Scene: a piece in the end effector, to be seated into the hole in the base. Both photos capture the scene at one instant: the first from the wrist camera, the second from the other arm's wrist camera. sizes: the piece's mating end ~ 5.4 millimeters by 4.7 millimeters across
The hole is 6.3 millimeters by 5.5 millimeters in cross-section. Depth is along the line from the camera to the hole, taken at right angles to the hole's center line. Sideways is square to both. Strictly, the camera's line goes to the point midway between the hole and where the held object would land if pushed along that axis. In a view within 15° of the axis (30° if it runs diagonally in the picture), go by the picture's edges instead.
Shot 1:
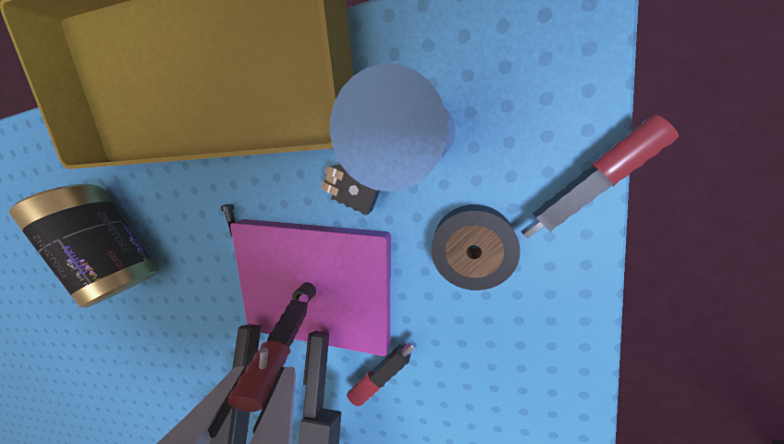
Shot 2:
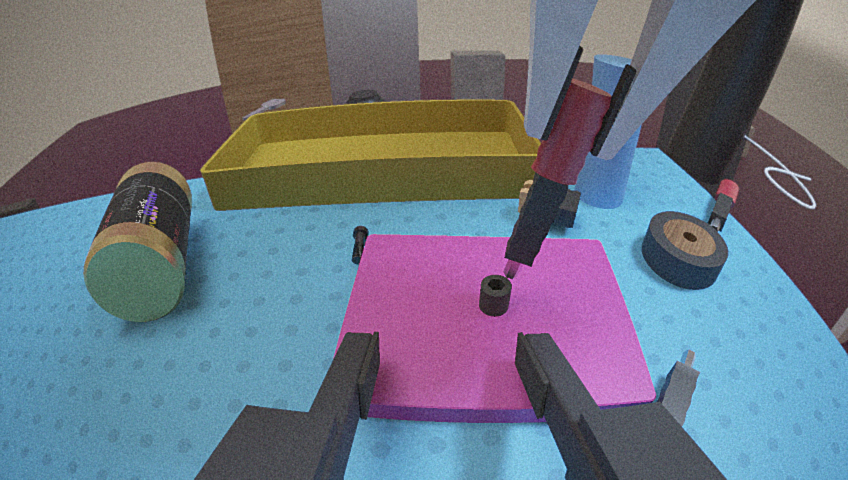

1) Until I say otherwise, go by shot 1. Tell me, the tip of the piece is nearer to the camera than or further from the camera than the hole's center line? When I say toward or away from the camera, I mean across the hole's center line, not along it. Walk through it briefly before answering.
Shot 1: tip at (304,297), hole at (299,298)
Shot 2: tip at (510,274), hole at (496,284)
Let g be the gap along the axis, d the offset away from shot 1's camera, and s the offset downward in shot 1
s ≈ 1.5 mm
In shot 1 it looks -2.2 mm out along the axis: 0.7 g + 0.71 d = -2.2
In shot 2 it looks 4.1 mm out along the axis: 0.72 g - 0.57 d - 0.39 s = 4.1
Solving: g = 2.3 mm, d = -5.3 mm
Final answer: Nearer

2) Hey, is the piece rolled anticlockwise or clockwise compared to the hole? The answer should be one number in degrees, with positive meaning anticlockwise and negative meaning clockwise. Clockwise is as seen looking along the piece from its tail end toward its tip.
-12

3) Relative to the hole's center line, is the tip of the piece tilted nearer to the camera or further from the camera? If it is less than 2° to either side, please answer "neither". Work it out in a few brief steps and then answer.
If it were straight, the piece would be seen about 44° from end-on
It's seen about 38° from end-on
Its tail end leans 44 - 38 = 6° nearer to the camera, so its tip points further from the camera
Final answer: Further
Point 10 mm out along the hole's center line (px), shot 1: (290,307)
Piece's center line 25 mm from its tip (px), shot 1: (289,324)
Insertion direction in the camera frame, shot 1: [0.24, -0.29, 0.93]
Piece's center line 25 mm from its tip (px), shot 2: (534,219)
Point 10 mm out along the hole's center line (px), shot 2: (499,263)
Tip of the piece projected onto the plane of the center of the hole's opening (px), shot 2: (509,279)
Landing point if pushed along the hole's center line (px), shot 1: (306,295)

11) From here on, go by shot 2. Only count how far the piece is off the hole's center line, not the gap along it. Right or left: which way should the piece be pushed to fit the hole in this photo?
It should be pushed to the left.
